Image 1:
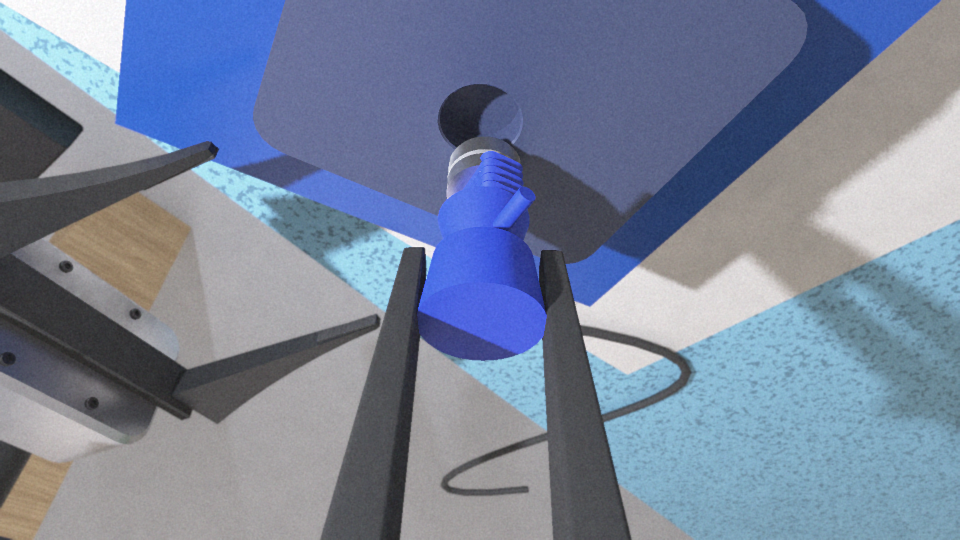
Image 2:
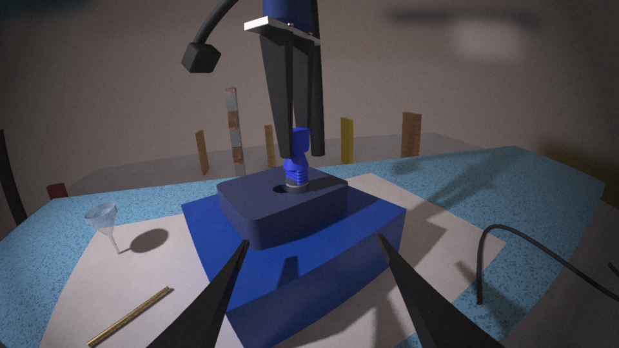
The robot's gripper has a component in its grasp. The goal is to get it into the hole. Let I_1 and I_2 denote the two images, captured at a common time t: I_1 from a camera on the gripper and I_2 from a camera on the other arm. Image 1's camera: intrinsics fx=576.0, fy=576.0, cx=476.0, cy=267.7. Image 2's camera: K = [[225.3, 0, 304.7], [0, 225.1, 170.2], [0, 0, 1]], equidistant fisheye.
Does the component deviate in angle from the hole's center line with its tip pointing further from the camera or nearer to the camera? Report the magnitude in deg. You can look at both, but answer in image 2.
0 degrees

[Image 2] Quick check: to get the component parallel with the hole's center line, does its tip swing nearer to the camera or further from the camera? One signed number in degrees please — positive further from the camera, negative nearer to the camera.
0
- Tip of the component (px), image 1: (485, 164)
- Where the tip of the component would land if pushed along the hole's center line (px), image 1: (485, 164)
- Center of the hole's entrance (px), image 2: (284, 188)

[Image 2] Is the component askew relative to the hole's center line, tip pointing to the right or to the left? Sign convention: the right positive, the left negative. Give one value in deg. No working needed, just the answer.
0
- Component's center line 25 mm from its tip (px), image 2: (295, 163)
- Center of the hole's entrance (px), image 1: (480, 122)
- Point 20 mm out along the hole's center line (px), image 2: (282, 168)
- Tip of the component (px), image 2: (297, 189)
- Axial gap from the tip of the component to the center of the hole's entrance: 0 mm

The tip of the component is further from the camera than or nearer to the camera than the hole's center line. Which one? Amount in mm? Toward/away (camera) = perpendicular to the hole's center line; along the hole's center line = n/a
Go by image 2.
Nearer, 6 mm

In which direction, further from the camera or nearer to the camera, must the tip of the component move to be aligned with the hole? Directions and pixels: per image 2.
Further
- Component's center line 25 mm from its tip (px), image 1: (483, 227)
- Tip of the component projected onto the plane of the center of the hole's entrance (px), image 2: (297, 189)

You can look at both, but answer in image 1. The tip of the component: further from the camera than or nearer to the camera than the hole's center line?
Further

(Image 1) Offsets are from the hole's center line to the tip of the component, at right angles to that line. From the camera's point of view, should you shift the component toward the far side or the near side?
The near side
